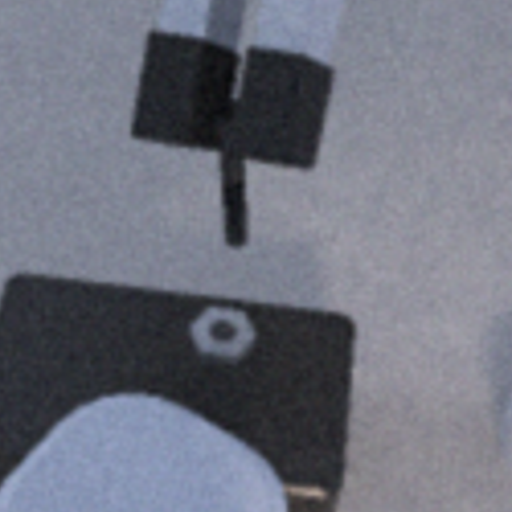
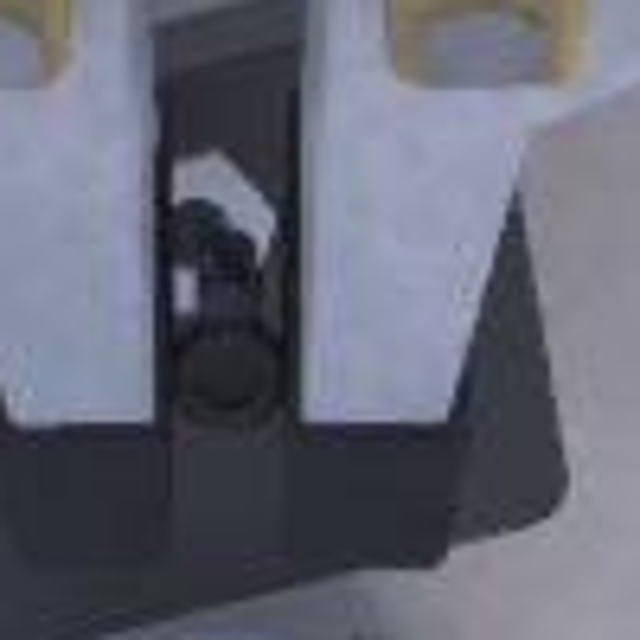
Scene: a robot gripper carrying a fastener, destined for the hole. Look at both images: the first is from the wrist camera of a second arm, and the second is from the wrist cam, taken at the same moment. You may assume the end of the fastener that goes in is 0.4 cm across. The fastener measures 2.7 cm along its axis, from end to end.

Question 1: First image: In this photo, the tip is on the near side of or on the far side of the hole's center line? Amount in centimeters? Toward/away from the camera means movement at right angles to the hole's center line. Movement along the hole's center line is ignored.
0.32 cm to the far side
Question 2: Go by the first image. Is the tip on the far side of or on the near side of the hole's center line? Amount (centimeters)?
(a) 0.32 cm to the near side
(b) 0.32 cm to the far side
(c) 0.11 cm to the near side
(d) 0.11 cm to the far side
b
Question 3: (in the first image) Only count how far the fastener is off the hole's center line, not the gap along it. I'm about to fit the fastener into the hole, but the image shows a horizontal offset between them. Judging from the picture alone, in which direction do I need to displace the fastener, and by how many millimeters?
Left, 0.9 mm.
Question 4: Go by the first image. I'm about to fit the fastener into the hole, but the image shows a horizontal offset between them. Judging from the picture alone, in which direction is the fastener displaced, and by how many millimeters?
Right, 0.9 mm.
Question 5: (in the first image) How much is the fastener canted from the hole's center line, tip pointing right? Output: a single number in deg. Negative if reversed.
6.1
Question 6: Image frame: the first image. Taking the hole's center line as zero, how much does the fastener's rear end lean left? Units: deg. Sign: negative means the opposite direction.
6.1
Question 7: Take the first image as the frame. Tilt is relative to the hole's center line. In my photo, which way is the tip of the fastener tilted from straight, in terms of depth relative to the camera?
Toward the camera
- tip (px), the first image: [236, 239]
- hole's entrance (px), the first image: [222, 331]
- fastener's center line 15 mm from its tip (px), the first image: [232, 171]
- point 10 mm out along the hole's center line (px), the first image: [226, 294]
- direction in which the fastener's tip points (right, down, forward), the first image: [0.10, 0.62, 0.78]
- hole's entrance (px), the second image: [196, 235]
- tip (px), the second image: [228, 256]
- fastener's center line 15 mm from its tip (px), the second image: [228, 320]
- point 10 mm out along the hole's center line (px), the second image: [211, 269]
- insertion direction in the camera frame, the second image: [-0.11, -0.44, 0.89]
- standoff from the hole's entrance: 2.02 cm
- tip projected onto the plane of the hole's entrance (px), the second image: [195, 187]
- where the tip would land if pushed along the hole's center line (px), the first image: [229, 317]
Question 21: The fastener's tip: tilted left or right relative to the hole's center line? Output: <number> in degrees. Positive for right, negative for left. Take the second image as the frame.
6.3
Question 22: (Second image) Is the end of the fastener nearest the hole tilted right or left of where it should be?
right
